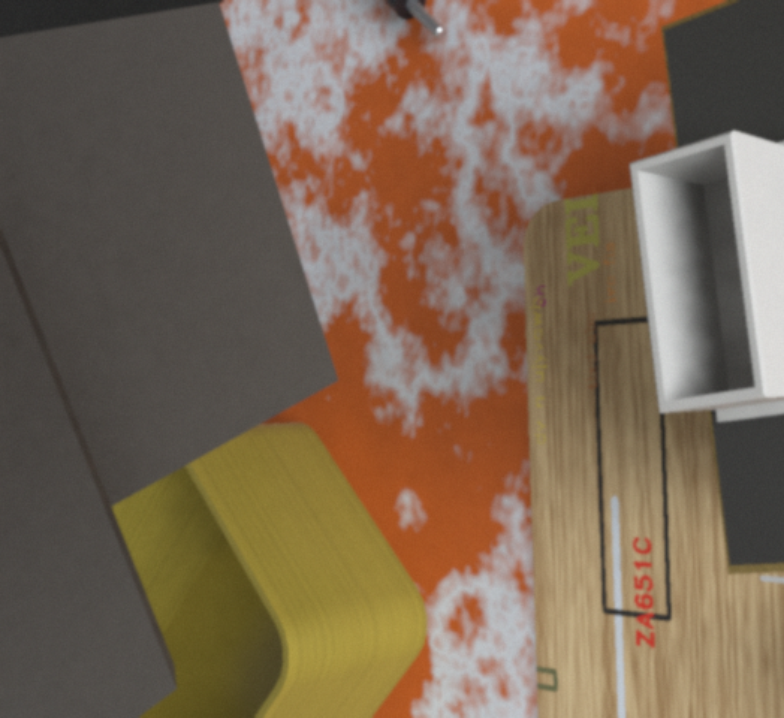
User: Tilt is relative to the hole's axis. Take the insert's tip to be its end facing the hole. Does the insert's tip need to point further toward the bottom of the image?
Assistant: Yes
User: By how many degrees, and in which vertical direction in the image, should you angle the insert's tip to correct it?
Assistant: 21° down
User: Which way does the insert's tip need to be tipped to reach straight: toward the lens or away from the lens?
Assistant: Toward the lens, by 8°.
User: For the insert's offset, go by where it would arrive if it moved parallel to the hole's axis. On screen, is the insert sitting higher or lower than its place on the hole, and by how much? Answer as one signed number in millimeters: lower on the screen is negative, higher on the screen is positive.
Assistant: +1.7 mm
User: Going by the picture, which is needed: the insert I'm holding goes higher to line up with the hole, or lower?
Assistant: lower
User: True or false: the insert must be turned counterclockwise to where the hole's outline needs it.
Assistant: True
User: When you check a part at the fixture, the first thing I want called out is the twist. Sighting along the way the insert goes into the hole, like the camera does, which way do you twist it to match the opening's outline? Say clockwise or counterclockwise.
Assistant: counterclockwise
